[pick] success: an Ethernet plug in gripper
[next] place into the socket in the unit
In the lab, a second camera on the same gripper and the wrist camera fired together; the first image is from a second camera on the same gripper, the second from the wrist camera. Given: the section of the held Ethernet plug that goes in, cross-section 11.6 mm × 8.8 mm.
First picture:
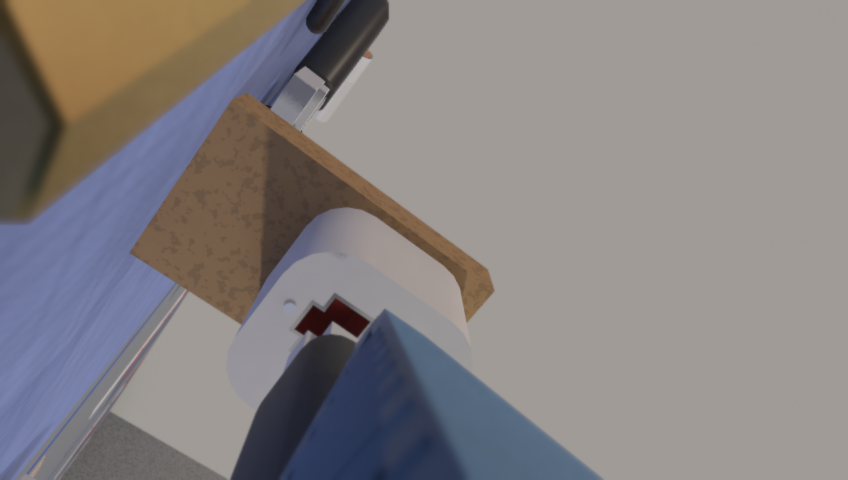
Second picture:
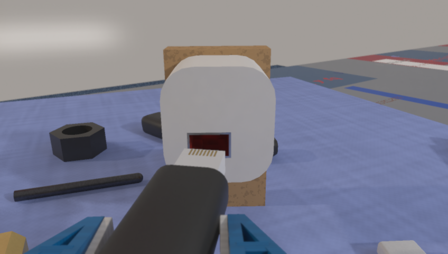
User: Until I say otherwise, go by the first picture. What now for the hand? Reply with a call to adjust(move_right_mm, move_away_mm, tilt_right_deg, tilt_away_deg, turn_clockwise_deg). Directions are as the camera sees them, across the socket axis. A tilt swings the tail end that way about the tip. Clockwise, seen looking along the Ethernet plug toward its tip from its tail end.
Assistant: adjust(-0.3, 1.0, -2, 11, 0)
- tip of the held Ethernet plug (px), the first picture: [327, 362]
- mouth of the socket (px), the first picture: [332, 335]
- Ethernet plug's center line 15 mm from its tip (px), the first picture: [322, 401]
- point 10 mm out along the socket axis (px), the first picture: [324, 365]
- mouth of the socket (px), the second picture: [209, 145]
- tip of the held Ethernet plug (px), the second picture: [205, 159]
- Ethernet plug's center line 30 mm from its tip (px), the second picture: [172, 227]
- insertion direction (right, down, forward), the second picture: [-0.02, -0.33, 0.95]
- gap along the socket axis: 0.0105 m
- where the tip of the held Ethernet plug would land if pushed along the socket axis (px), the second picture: [206, 145]
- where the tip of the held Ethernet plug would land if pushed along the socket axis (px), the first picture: [335, 331]
